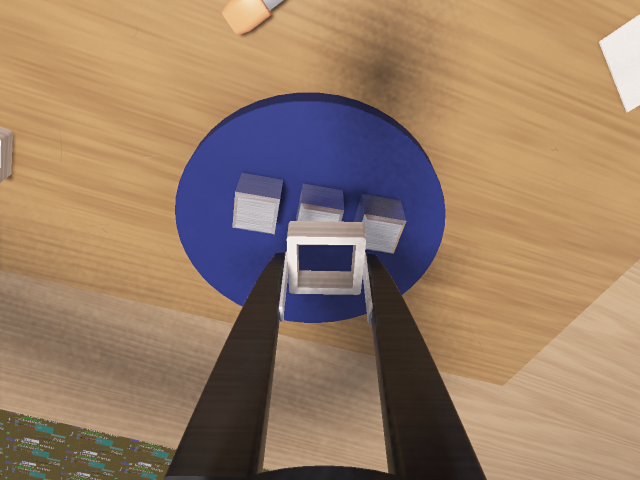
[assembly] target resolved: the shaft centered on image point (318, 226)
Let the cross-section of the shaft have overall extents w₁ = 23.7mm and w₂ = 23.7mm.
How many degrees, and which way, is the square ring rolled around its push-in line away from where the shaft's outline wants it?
10° counterclockwise.
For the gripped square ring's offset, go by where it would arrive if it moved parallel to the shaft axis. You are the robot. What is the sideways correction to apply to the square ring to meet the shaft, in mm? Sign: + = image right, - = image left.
-3.6 mm
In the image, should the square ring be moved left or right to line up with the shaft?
Left
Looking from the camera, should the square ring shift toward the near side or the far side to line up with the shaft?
Far side
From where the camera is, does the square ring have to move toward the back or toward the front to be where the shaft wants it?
back
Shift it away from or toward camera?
Away
